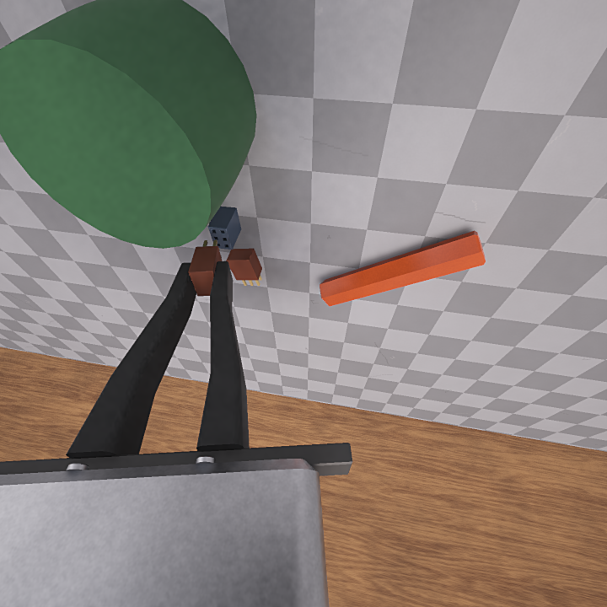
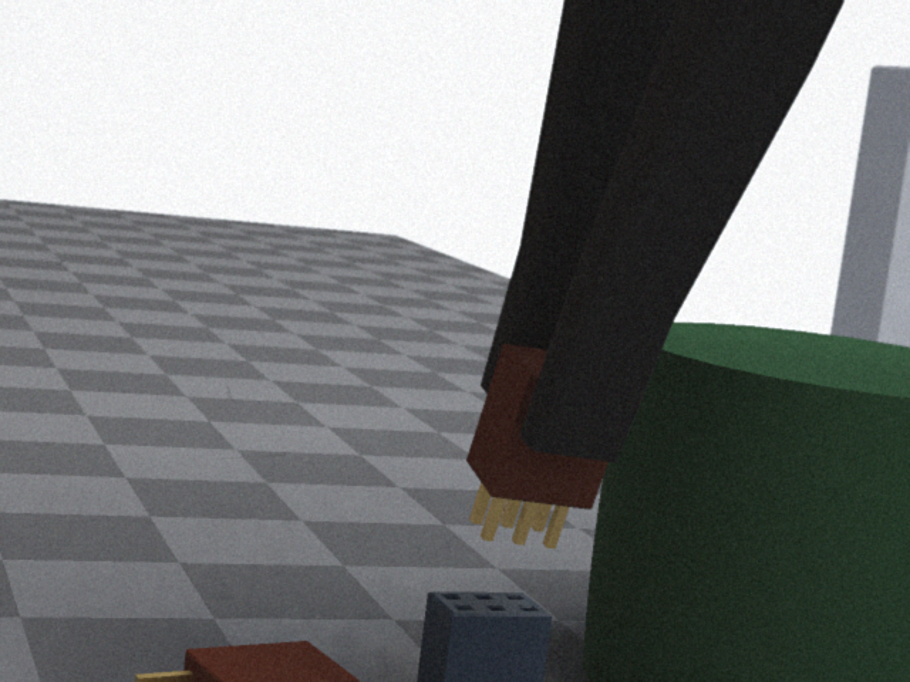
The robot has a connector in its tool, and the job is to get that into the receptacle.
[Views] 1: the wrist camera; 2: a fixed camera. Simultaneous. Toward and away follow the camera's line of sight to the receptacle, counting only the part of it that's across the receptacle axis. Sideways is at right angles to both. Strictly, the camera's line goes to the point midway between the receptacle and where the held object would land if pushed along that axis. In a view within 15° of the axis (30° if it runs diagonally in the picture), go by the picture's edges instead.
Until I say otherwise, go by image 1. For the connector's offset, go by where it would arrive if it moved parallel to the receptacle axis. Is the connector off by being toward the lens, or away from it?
Toward the lens, 2 mm.

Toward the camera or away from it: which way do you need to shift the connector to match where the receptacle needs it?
Away

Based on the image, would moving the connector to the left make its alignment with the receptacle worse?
Yes

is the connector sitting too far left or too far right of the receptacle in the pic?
too far left

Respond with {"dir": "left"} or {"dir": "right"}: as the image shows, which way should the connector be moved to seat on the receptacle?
{"dir": "right"}

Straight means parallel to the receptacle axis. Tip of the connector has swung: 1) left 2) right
1

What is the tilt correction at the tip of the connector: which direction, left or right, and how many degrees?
Right, 8°

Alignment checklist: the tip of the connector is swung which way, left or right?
left

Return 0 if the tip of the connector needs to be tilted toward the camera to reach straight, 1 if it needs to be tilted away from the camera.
0

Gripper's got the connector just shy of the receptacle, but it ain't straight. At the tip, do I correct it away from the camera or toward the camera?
Toward

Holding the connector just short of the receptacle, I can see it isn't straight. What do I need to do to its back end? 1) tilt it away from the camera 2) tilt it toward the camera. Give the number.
1
